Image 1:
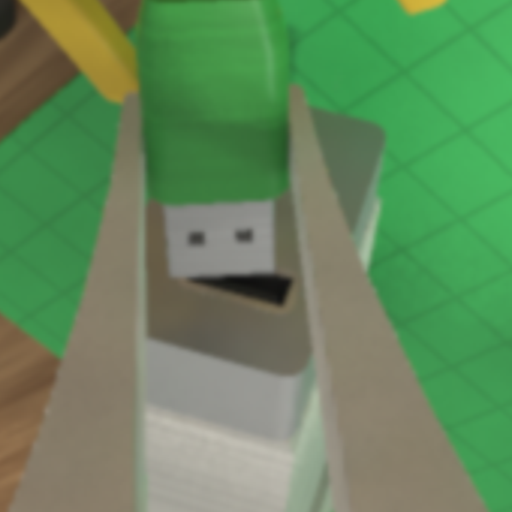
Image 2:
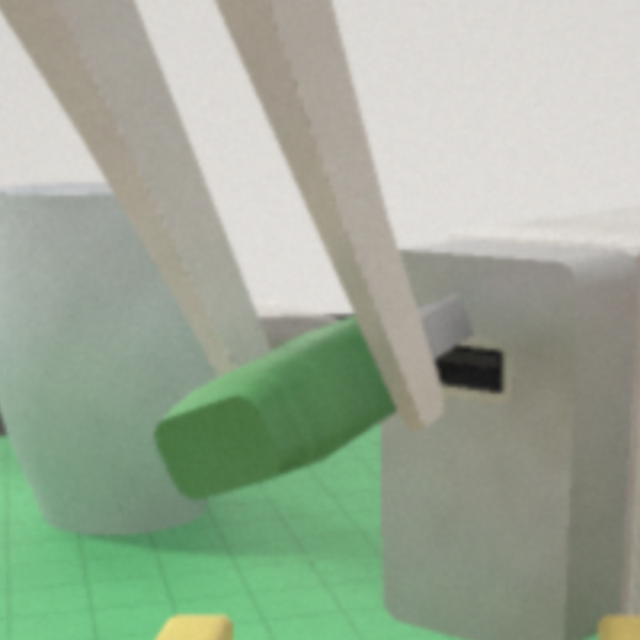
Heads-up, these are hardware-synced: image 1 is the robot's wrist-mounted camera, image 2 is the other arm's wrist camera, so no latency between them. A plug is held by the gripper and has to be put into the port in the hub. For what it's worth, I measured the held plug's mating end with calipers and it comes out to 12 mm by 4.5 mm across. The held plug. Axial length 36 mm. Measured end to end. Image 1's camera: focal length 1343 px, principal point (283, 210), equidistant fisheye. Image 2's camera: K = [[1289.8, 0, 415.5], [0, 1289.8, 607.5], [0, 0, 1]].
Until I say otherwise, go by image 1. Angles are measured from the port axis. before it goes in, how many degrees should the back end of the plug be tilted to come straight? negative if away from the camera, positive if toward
+9°
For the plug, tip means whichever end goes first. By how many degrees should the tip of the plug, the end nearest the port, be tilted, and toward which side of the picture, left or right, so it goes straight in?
5° to the left
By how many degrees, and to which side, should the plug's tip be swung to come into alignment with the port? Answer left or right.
5 degrees, left
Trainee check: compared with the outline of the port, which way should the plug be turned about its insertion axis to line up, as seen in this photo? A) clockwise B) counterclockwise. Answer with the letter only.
A
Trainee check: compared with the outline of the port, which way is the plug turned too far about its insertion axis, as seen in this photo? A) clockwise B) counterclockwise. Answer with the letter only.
B
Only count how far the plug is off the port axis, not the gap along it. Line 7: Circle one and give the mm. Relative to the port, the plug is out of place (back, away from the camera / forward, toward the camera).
Forward, toward the camera, 4.9 mm
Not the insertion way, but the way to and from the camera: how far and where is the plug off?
4.9 mm too close to the camera
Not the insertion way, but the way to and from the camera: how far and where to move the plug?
4.9 mm farther from the camera
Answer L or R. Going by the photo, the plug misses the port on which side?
L
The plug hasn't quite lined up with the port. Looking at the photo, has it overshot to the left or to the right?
It has overshot to the left.
